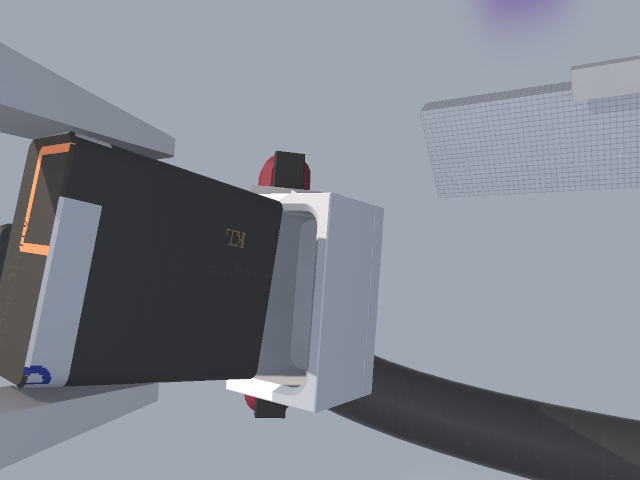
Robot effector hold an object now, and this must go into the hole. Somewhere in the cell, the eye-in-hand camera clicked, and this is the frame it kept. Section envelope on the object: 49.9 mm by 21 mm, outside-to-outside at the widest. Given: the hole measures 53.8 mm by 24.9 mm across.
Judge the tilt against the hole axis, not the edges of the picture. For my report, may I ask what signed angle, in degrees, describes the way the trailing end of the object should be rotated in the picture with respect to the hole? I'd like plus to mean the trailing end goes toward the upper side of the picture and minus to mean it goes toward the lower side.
-6°
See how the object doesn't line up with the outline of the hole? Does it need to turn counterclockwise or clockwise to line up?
counterclockwise
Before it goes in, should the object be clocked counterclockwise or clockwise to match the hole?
counterclockwise
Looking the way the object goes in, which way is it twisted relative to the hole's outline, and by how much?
Clockwise, 2°
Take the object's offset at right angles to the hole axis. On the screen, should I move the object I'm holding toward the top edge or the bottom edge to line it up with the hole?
bottom
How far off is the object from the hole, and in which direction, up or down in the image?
3.2 mm up
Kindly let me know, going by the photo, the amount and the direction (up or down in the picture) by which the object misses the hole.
Up, 3.2 mm
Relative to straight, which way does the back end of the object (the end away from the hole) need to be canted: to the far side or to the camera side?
Camera side
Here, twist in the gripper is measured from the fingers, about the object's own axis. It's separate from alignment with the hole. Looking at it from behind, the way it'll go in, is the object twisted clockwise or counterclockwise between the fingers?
clockwise
